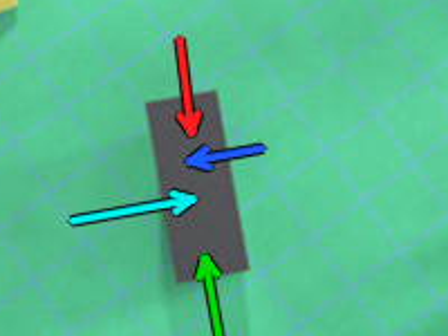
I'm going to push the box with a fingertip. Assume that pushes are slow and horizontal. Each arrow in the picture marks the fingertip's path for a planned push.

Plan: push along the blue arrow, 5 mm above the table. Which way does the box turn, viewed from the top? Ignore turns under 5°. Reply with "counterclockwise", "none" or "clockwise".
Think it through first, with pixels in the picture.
The push goes from (261, 148) to (189, 161).
In the picture, it goes mostly left.
The center of mass is at (198, 193). Projected to the push's height, it's at (199, 199).
The push's line passes above the center of mass.
Pushing left, above the center of mass, turns it counterclockwise.
Answer: counterclockwise
